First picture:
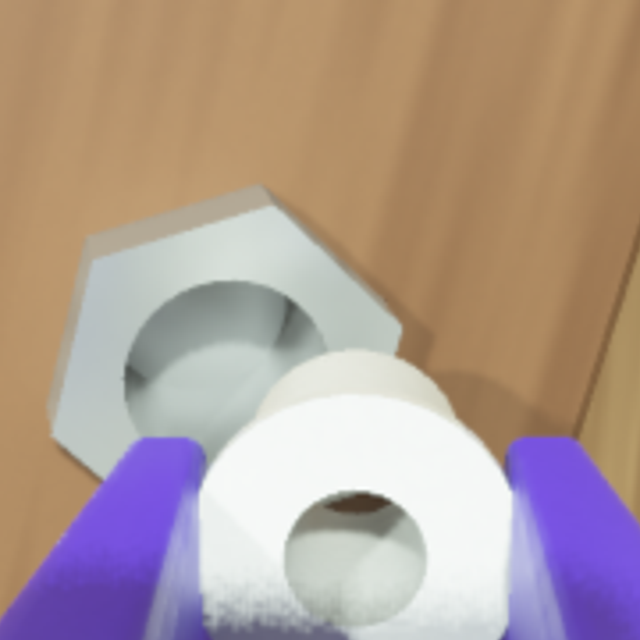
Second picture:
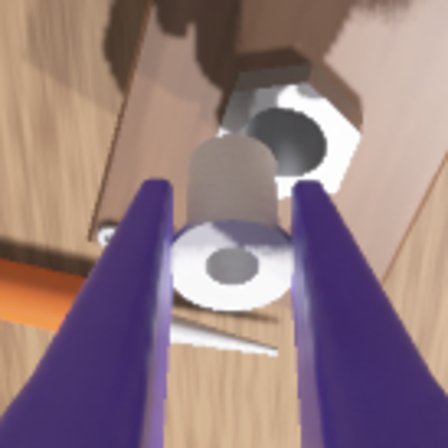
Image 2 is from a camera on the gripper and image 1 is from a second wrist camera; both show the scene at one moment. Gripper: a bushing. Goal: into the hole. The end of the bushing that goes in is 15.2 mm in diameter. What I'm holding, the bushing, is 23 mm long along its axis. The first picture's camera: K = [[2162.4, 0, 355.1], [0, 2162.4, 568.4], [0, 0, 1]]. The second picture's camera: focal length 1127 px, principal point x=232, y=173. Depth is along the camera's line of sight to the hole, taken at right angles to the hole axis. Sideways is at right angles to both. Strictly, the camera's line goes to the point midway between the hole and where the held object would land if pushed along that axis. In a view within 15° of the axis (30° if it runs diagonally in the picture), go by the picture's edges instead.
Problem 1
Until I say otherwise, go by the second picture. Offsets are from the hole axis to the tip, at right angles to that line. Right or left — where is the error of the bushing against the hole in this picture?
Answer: Left
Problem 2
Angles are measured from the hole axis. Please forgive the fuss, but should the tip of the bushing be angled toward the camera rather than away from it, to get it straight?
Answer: No
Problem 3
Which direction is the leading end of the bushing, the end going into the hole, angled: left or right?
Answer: left
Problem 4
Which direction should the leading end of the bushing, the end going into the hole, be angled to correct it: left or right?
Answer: right
